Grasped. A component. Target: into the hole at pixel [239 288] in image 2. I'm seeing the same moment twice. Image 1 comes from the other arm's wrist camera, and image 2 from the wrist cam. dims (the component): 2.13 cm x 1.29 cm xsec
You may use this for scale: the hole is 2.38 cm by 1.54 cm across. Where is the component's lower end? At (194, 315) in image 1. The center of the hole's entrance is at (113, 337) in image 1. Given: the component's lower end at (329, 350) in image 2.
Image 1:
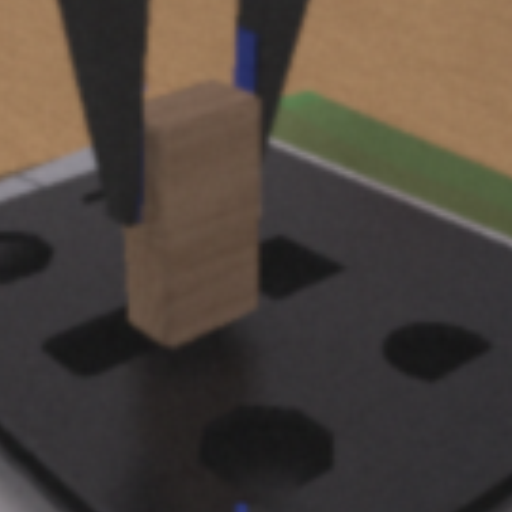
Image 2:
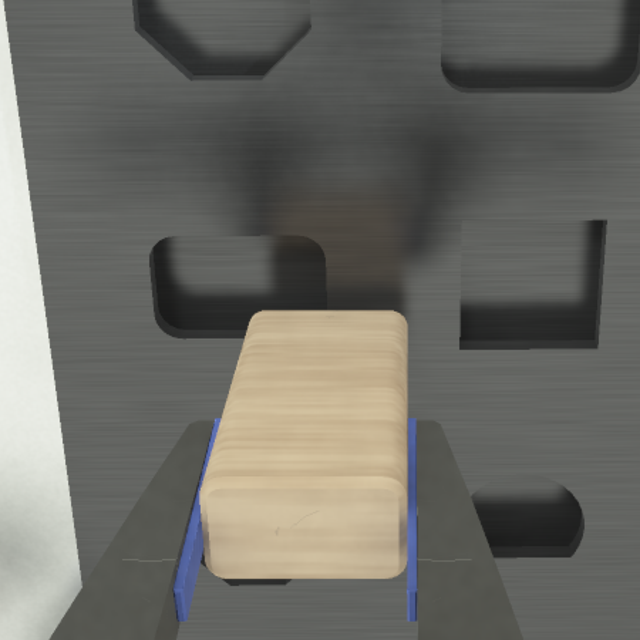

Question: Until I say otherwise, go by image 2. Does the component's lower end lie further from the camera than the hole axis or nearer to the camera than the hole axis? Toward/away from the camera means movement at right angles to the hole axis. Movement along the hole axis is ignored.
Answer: Further
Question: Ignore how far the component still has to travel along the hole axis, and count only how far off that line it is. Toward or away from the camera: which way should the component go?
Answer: Toward the camera
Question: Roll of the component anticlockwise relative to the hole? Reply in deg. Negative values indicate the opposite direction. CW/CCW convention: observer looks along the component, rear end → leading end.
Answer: 0.0
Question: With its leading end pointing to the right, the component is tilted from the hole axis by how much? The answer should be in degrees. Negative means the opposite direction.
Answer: 0.7
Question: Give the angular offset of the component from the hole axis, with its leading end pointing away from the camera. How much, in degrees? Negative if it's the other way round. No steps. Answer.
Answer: -0.4
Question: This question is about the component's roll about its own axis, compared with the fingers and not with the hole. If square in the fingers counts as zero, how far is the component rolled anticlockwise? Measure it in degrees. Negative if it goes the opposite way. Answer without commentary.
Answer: 0.0
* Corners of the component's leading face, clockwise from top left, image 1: (131, 322), (216, 284), (256, 308), (170, 349)
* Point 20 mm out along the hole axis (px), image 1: (106, 237)
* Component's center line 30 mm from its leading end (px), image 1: (190, 158)
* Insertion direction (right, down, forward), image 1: [0.03, 0.85, 0.52]
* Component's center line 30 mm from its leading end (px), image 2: (311, 479)
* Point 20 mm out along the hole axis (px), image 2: (217, 359)
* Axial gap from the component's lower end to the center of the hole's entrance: 3.4 mm
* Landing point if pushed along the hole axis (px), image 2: (330, 338)
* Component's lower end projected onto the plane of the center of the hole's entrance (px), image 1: (194, 331)
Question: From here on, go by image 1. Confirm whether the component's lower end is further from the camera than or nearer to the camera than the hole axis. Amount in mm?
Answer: Further, 1.0 mm
